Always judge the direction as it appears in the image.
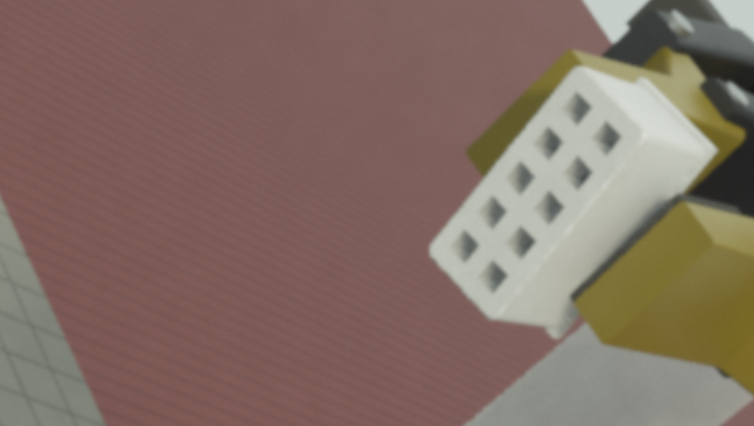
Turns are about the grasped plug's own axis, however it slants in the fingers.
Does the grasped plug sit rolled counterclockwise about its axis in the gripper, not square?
yes
